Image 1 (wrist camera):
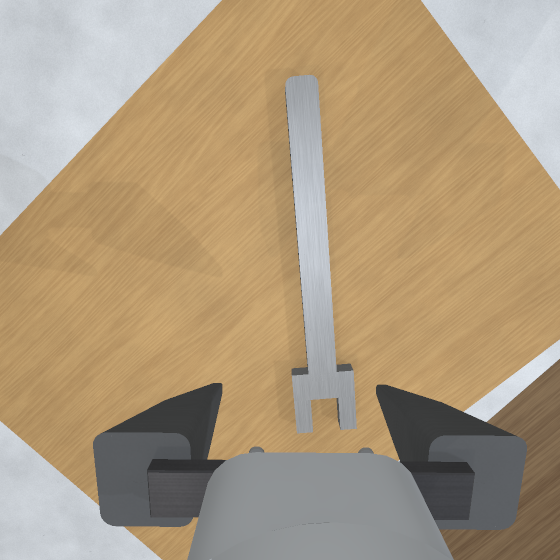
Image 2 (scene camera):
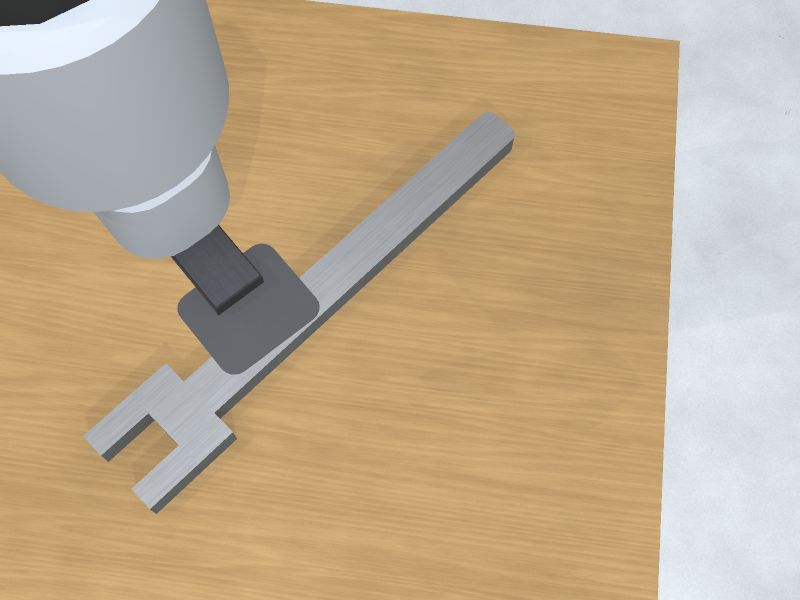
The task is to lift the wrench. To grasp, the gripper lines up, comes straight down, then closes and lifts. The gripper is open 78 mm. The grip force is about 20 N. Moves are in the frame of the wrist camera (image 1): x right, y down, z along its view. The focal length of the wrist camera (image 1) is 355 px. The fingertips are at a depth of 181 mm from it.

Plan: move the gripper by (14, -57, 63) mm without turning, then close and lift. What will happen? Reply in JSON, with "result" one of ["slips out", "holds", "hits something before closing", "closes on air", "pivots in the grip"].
{"result": "holds"}

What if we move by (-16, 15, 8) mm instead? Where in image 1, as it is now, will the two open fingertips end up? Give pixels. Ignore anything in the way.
(194, 412) and (341, 413)

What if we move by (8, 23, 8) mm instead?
(239, 426) and (386, 427)

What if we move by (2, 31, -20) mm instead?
(220, 469) and (392, 470)

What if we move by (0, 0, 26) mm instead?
(229, 374) and (363, 375)

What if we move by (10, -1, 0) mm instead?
(242, 385) and (395, 386)

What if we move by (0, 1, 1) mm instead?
(222, 390) and (375, 391)

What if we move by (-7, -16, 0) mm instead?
(209, 355) and (362, 357)

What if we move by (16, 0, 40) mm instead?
(259, 368) and (384, 369)
